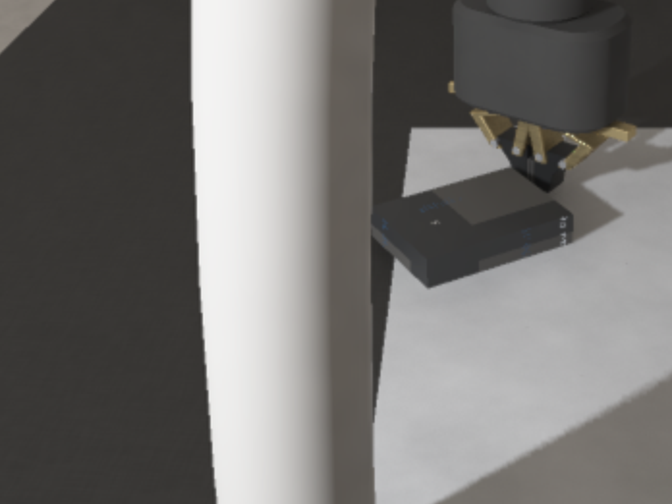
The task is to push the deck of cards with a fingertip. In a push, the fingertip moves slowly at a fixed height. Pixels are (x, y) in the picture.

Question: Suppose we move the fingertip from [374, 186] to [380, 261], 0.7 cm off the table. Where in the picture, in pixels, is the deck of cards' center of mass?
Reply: [470, 224]

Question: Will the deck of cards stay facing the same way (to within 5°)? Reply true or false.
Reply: false
